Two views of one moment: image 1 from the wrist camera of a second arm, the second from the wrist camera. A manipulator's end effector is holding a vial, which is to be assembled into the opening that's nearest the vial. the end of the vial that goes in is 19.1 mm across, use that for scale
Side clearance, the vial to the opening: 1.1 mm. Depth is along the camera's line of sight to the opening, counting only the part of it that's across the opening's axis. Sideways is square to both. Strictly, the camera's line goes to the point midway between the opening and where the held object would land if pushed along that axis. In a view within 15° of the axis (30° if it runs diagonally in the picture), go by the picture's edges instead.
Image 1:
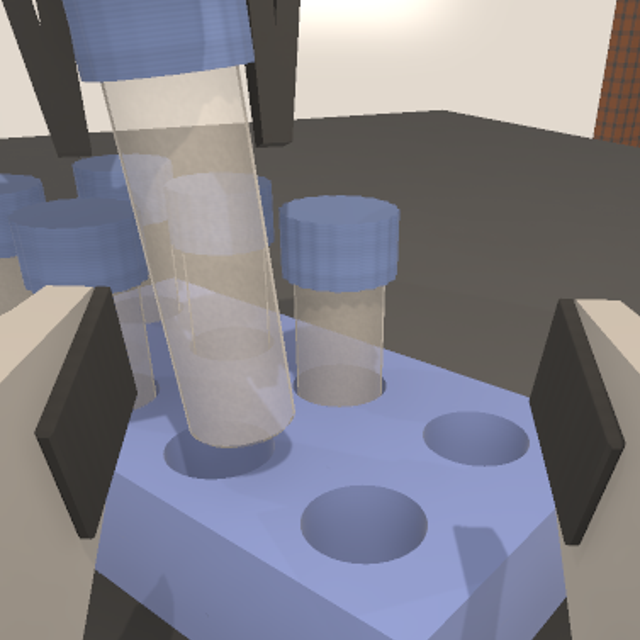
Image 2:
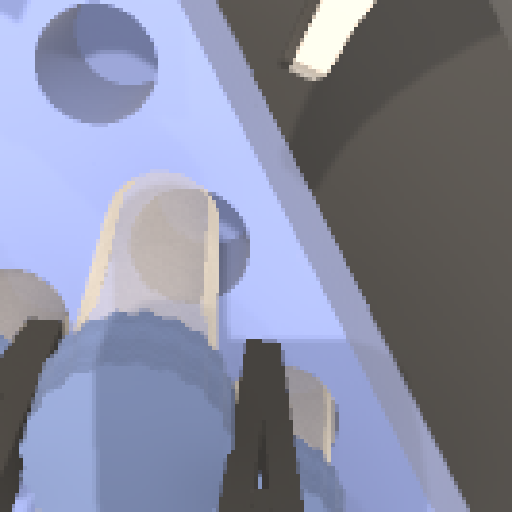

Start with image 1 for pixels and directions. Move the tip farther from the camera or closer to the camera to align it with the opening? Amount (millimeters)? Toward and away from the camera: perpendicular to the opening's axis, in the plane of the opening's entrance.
6.1 mm farther
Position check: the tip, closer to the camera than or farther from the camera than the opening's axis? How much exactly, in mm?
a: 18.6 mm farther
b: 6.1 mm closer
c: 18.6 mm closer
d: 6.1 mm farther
b
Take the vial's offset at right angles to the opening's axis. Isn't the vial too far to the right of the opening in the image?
Yes
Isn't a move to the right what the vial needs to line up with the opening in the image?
No
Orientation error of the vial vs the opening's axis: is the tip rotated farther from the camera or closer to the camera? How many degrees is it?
1.3° closer
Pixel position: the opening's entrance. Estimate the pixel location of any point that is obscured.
(219, 448)
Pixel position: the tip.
(243, 422)
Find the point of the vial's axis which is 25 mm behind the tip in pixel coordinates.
(215, 289)
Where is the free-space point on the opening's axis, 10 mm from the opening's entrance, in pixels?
(214, 402)
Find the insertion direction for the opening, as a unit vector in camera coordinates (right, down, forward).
[-0.01, 0.85, 0.53]
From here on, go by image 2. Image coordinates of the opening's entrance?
(189, 246)
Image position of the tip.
(162, 223)
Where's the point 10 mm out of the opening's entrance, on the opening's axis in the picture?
(181, 267)
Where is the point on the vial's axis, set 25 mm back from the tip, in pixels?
(153, 288)
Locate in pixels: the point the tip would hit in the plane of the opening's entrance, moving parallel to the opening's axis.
(170, 207)
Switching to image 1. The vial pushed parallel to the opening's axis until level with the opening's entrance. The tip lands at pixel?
(246, 462)
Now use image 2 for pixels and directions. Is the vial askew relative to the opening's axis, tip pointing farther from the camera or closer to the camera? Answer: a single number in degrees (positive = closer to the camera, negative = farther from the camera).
+0.3
